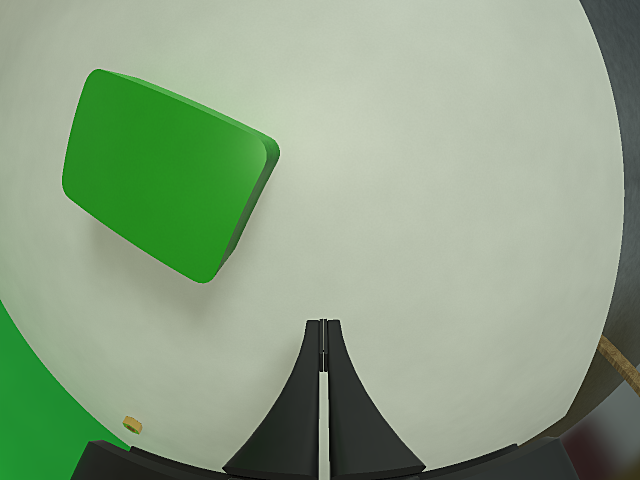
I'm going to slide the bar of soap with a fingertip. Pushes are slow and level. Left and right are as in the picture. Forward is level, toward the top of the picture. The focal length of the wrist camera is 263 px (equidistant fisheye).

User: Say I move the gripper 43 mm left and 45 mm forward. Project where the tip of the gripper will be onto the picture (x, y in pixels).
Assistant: (208, 226)

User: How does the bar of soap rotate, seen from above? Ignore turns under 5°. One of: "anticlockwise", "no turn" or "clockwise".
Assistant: no turn

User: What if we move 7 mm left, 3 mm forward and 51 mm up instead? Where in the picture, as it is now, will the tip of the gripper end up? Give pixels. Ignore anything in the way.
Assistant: (299, 430)

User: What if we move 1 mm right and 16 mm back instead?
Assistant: (324, 354)

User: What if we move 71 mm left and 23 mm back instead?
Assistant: (186, 352)

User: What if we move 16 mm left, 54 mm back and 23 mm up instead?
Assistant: (289, 433)
